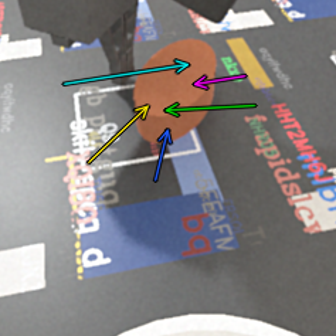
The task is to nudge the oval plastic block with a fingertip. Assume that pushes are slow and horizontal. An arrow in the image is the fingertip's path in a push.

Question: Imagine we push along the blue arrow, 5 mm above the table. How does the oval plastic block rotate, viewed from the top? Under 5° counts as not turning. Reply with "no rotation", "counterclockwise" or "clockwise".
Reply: no rotation
